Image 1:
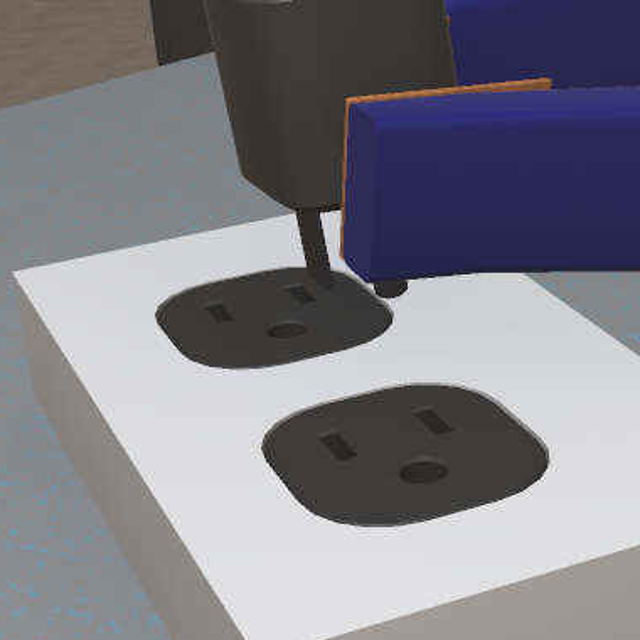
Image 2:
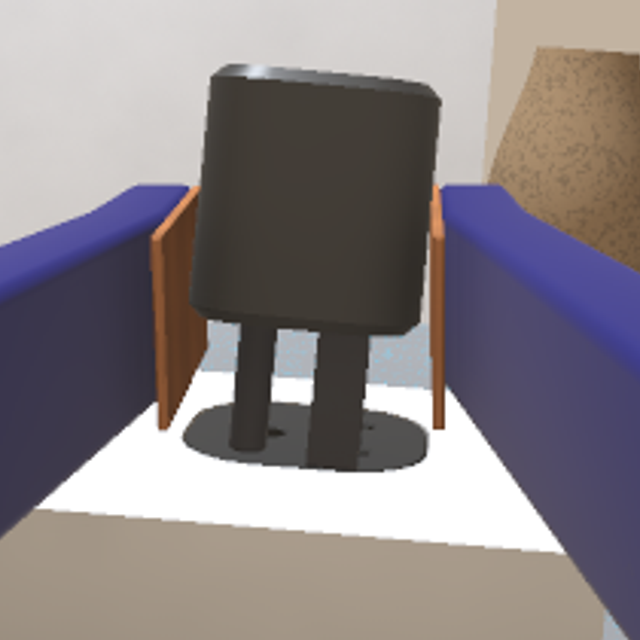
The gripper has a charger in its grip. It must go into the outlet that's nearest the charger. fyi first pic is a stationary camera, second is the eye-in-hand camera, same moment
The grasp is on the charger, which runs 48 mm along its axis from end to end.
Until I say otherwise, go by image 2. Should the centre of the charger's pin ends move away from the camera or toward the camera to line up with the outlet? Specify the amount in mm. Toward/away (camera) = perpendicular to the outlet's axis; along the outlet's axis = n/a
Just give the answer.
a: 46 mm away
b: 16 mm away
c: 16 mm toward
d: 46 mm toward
b
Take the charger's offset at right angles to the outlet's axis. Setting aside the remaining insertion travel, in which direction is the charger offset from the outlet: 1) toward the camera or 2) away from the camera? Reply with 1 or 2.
1
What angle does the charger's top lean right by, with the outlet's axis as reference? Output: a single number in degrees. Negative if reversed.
1
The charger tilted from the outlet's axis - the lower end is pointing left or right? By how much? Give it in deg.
1° left
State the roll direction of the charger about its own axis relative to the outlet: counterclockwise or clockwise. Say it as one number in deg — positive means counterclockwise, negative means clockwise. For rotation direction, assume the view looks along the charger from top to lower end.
2
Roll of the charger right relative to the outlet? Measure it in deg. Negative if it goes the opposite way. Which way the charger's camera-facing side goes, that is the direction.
2
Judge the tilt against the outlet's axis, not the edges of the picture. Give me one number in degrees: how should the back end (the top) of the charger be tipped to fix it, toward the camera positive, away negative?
+6°
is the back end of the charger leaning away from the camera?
yes
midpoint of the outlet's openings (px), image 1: (273, 314)
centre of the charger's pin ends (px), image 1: (375, 280)
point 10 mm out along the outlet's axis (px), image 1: (266, 248)
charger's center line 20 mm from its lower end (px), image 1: (350, 150)
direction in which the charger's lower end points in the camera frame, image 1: [0.16, 0.87, 0.47]
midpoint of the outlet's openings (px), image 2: (308, 433)
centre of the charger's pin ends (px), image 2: (293, 454)
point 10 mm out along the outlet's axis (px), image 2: (313, 362)
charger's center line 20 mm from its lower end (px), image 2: (308, 296)
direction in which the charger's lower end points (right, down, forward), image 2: [-0.10, 1.00, -0.01]
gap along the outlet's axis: 2 mm
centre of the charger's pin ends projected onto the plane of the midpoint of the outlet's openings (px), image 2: (292, 468)
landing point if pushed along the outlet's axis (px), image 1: (375, 292)
